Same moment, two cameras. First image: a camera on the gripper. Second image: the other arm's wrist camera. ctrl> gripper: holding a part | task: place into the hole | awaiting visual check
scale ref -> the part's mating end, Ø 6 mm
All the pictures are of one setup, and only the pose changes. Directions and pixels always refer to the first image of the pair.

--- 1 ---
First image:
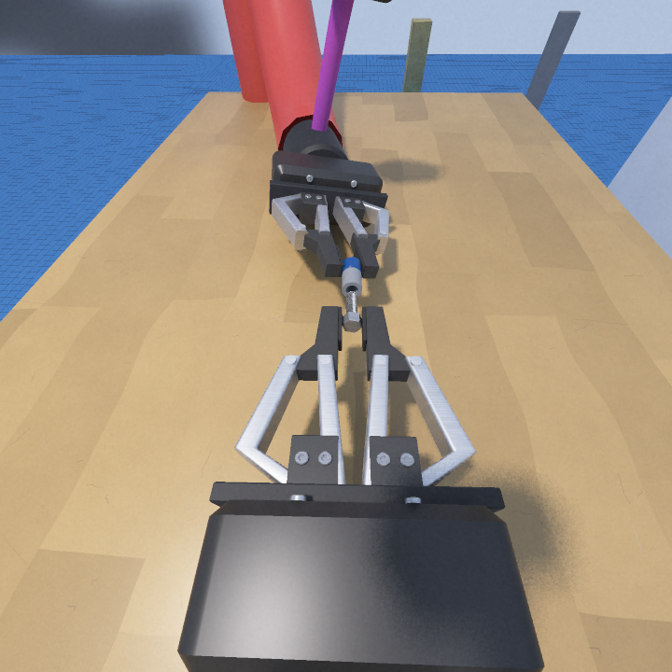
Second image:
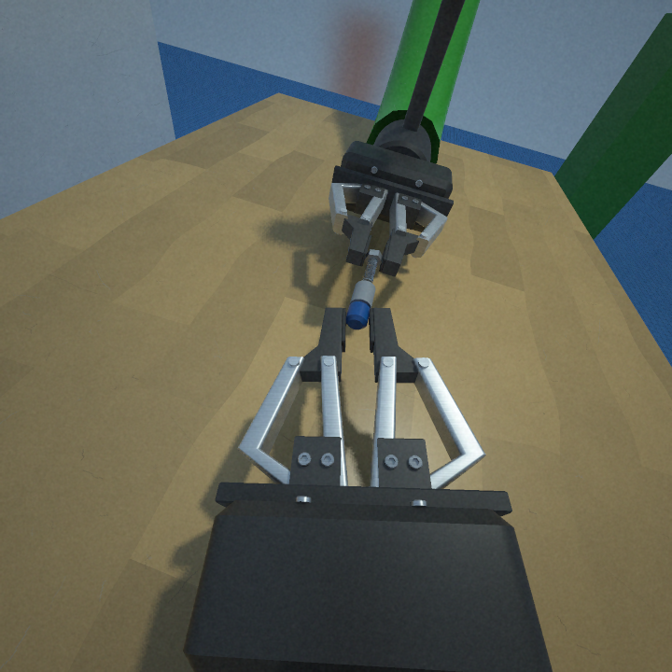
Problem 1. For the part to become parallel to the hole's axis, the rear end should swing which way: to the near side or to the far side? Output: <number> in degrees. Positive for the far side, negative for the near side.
0
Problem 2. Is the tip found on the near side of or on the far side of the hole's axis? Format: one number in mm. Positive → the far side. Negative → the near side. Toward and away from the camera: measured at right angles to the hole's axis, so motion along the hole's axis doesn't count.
-0.2
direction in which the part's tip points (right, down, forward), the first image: [0.03, -0.74, 0.68]

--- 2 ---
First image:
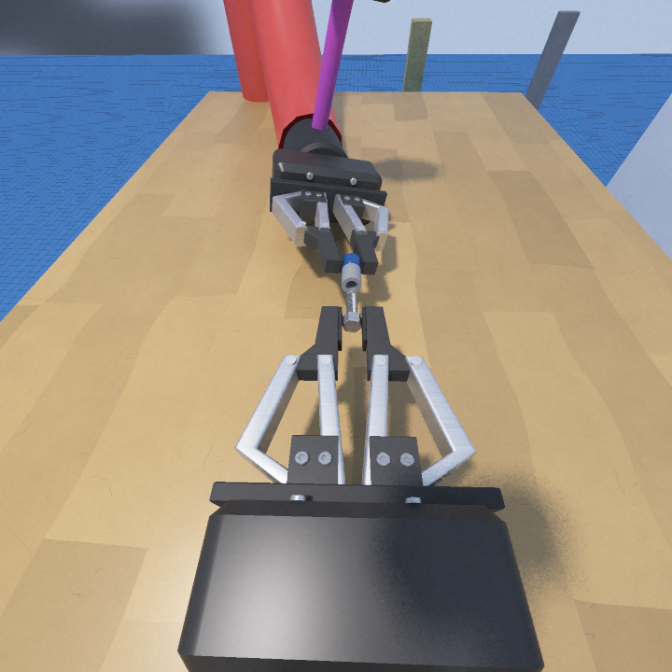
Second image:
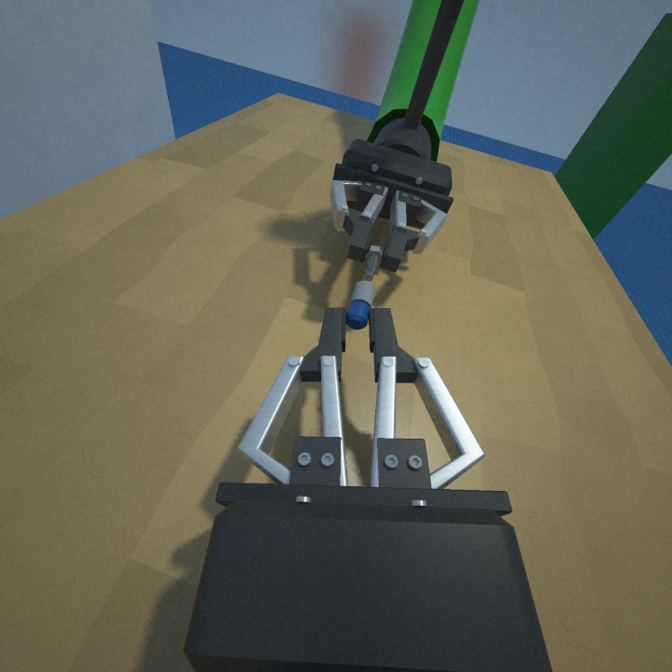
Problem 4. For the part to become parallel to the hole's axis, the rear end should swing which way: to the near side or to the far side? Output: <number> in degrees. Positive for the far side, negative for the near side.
0
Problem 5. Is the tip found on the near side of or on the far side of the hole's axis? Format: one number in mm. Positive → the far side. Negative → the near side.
0.0
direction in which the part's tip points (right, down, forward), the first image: [0.03, -0.74, 0.68]

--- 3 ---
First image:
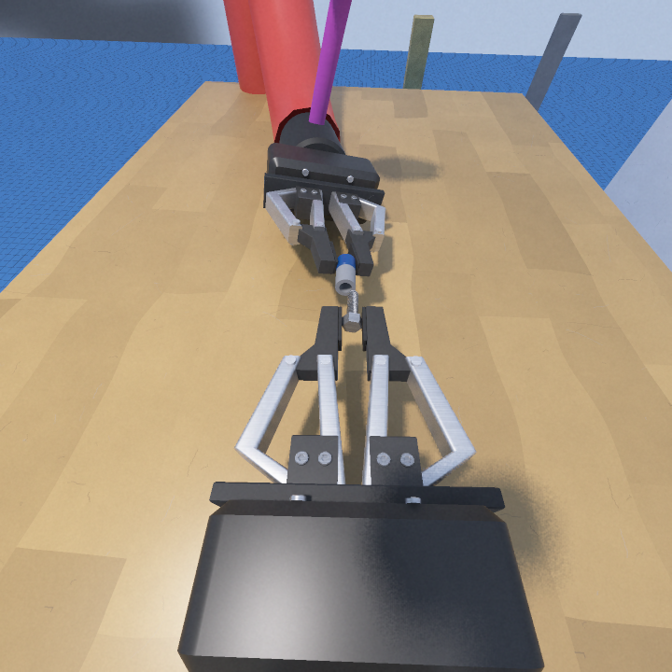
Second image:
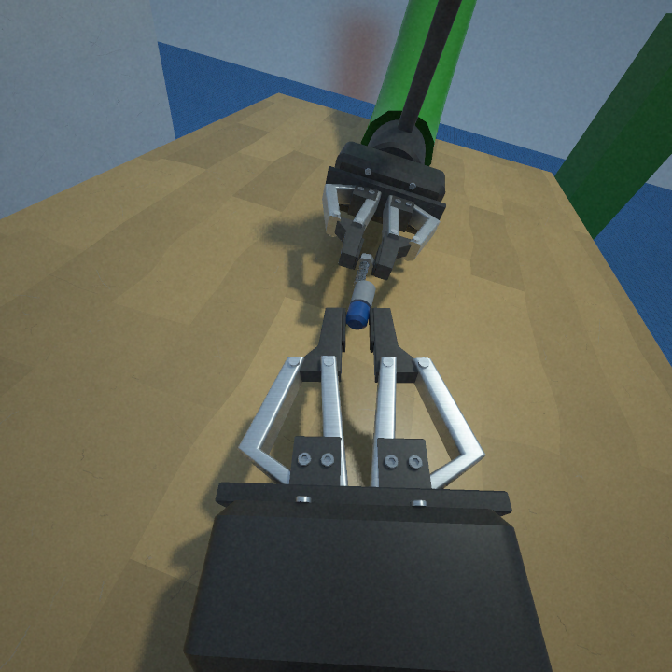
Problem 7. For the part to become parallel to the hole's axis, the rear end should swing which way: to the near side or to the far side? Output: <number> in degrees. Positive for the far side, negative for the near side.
-3
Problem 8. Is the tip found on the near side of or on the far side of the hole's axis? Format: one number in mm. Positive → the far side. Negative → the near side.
2.2
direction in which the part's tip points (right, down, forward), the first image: [0.05, -0.77, 0.64]
